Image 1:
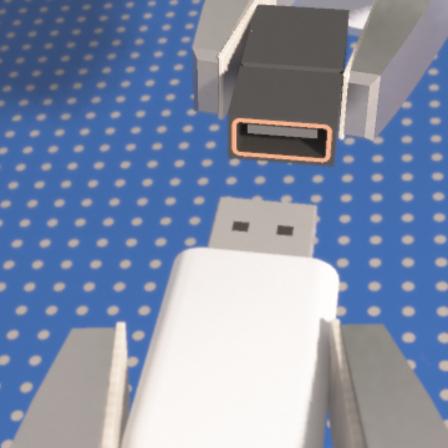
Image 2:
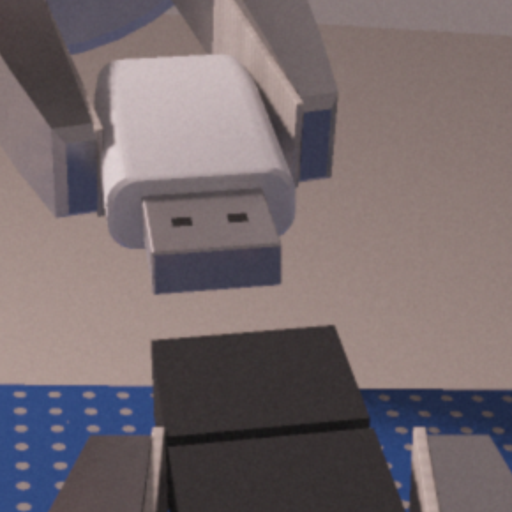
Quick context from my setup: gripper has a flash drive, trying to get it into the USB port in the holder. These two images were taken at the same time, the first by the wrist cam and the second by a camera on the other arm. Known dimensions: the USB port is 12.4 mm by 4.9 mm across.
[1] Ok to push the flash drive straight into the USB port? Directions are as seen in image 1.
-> Yes. It's lined up and straight, so push it straight in.
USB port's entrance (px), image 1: [281, 140]
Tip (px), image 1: [267, 214]
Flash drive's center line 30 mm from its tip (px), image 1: [233, 394]
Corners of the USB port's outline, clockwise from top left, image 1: [236, 121], [327, 128], [325, 158], [236, 151]
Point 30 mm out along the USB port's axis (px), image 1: [255, 284]
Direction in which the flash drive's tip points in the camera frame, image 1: [0.15, -0.61, 0.78]
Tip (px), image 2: [217, 269]
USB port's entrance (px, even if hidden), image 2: [243, 370]
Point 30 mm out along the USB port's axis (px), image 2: [200, 205]
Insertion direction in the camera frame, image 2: [0.16, 0.46, -0.87]
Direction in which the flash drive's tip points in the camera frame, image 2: [0.15, 0.46, -0.88]
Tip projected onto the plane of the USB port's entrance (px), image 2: [243, 370]
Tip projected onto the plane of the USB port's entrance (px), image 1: [281, 140]
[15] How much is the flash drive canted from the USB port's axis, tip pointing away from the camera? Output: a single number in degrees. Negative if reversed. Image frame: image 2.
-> 0
